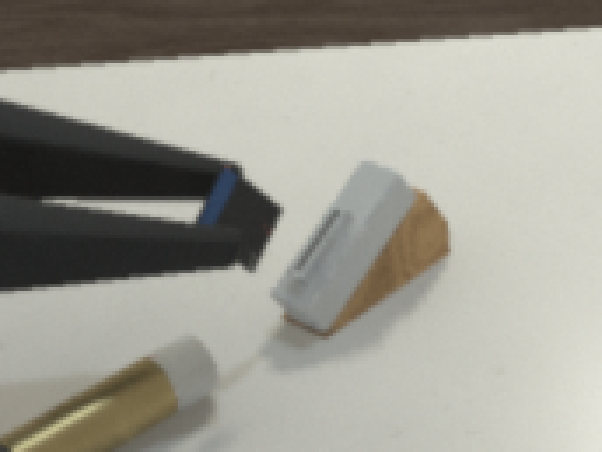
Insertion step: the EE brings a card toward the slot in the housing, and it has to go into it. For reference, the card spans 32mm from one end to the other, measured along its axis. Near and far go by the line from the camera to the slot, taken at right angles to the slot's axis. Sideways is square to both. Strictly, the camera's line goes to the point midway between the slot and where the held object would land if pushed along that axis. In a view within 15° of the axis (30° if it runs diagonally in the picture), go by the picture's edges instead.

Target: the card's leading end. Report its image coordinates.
(267, 240)
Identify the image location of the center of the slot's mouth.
(317, 240)
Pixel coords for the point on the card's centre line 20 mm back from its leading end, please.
(231, 213)
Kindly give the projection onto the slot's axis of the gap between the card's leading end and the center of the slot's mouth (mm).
21.9
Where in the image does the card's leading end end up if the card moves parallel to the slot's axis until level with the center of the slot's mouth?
(297, 273)
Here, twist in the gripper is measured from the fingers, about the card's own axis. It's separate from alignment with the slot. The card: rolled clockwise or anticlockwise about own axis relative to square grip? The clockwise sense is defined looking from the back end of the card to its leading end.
Clockwise
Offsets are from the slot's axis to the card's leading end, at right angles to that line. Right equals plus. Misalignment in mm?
-12.5 mm
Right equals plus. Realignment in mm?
12.5 mm
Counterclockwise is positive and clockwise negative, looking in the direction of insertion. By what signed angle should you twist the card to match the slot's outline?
-8°
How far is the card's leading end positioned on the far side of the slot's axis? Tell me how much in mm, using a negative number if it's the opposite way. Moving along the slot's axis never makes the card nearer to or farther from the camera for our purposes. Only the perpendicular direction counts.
-5.6
